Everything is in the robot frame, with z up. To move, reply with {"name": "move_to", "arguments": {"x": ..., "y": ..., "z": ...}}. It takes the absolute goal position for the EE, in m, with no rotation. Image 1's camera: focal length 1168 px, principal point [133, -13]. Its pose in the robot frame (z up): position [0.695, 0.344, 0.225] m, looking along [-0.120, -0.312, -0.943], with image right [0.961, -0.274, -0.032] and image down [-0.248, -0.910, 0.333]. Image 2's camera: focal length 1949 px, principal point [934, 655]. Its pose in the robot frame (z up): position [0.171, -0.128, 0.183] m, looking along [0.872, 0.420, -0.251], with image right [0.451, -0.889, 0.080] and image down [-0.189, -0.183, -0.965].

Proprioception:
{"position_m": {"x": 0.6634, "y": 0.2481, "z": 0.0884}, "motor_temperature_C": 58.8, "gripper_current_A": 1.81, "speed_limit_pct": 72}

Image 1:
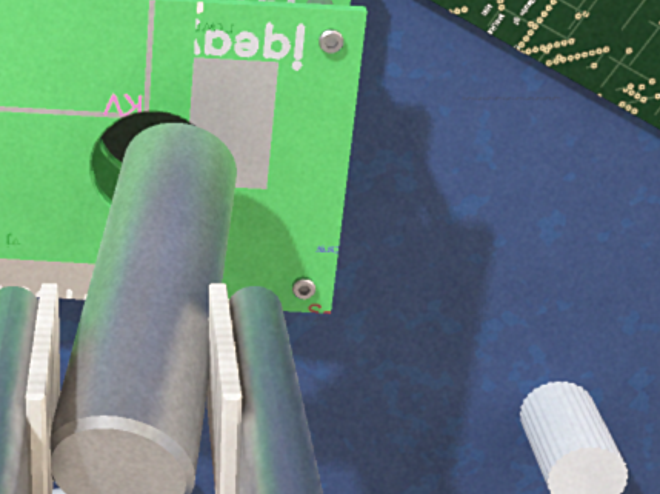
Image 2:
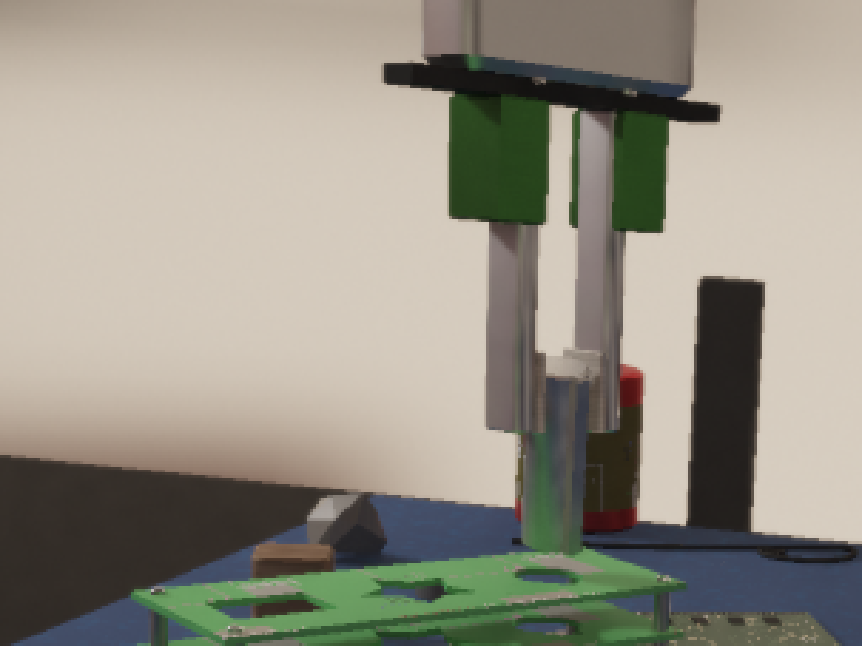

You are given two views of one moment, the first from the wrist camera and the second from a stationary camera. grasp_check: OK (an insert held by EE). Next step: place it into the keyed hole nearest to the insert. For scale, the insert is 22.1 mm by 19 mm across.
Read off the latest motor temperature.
58.8 C

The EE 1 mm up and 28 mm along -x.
{"name": "move_to", "arguments": {"x": 0.6354, "y": 0.2481, "z": 0.0894}}
